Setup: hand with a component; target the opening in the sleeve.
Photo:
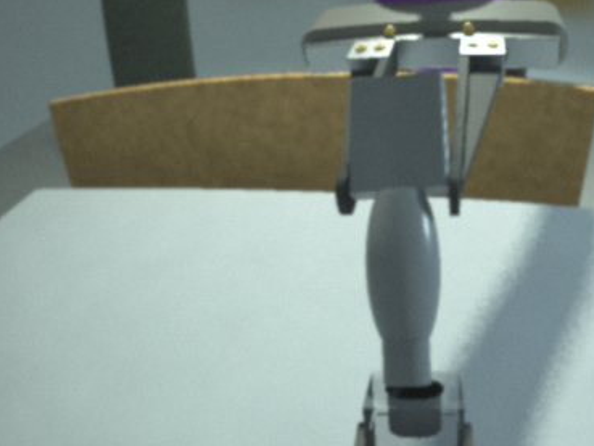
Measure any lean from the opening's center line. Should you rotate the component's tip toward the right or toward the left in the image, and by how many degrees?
Toward the left, 2°
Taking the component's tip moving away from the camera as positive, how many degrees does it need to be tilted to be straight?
19°
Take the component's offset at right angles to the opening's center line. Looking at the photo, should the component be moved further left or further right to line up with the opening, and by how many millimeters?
Further right, 1.8 mm
